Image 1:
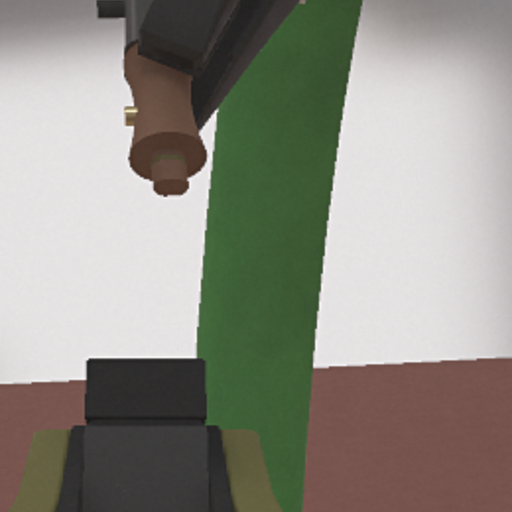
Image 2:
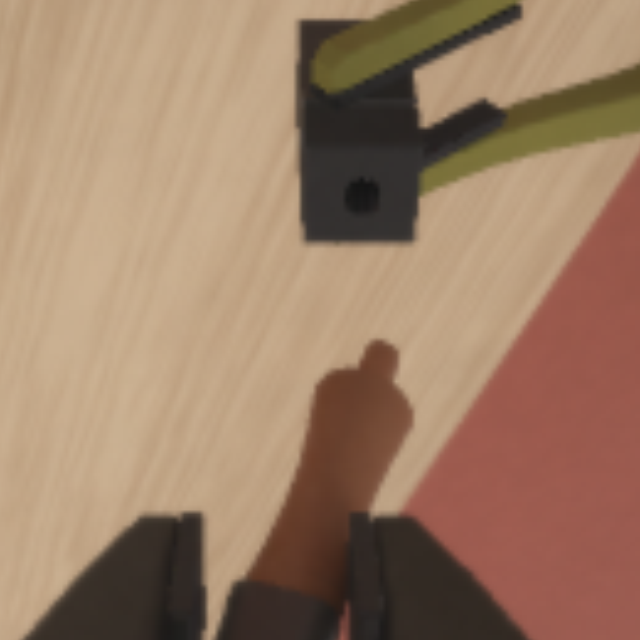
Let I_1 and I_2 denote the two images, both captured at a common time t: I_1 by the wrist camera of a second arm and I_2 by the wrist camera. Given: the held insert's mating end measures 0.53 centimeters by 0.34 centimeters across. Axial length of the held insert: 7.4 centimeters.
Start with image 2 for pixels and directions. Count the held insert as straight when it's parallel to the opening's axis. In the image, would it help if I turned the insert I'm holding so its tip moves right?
No
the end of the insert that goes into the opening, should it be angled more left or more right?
left
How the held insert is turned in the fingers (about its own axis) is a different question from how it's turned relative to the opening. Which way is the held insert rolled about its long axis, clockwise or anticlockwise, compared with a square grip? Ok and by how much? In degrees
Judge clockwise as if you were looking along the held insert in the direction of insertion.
2° anticlockwise
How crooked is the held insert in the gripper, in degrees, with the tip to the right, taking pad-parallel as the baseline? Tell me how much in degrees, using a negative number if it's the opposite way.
18
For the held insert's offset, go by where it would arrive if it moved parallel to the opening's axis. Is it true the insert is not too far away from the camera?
Yes
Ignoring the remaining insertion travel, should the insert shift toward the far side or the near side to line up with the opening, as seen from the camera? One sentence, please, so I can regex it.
It should shift toward the far side.
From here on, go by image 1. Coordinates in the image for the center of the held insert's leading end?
x=171, y=187
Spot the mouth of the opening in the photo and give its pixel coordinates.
x=145, y=373
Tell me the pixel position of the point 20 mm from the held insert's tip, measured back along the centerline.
x=162, y=102
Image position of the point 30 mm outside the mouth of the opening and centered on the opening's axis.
x=145, y=175
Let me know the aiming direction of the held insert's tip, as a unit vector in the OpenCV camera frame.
[0.05, 0.73, -0.68]
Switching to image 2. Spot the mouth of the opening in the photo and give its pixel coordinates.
x=362, y=197
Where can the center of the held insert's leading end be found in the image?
x=382, y=357
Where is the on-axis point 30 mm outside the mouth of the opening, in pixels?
x=381, y=397
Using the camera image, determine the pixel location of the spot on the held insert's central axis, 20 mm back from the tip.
x=321, y=521
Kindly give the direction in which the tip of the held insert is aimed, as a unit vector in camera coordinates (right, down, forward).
[0.31, -0.83, 0.46]
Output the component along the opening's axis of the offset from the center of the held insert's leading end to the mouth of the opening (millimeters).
28
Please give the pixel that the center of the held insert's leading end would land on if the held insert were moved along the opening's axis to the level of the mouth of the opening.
x=364, y=173
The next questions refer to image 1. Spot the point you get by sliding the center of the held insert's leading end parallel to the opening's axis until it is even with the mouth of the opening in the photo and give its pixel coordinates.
x=173, y=373
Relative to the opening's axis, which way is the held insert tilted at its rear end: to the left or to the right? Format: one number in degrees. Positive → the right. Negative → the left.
-3
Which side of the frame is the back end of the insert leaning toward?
Left
